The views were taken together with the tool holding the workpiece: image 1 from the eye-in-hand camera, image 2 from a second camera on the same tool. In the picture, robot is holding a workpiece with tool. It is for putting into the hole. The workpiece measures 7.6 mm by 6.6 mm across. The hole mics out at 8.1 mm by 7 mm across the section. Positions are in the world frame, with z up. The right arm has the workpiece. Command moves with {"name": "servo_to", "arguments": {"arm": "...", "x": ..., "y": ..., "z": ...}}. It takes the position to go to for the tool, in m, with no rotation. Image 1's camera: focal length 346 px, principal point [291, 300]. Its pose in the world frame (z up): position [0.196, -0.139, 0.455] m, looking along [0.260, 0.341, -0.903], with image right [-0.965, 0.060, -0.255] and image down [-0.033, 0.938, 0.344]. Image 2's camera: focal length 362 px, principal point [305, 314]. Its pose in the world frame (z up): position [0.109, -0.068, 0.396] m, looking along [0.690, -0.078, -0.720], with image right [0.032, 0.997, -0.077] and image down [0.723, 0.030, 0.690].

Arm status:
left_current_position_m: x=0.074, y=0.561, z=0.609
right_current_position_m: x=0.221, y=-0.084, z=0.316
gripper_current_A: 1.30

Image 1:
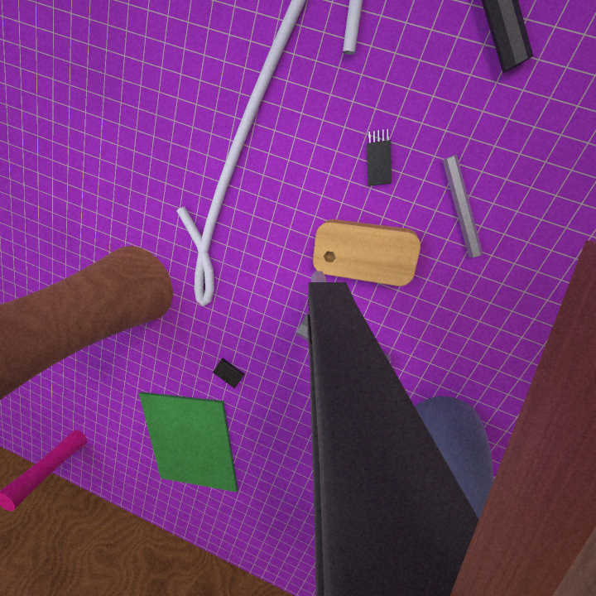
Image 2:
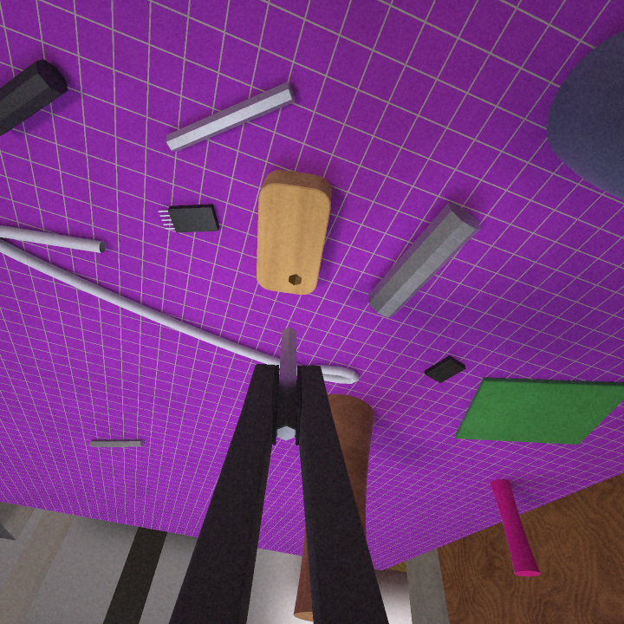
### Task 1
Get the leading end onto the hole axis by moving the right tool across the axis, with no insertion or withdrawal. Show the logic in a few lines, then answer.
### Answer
Now at x=0.221, y=-0.084, z=0.316
Move by x=0.000, y=-0.001, z=0.000
x: 0.221 + 0.000 = 0.221
y: -0.084 - 0.001 = -0.085
z: 0.316 + 0.000 = 0.316
So: {"name": "servo_to", "arguments": {"arm": "right", "x": 0.221, "y": -0.085, "z": 0.316}}
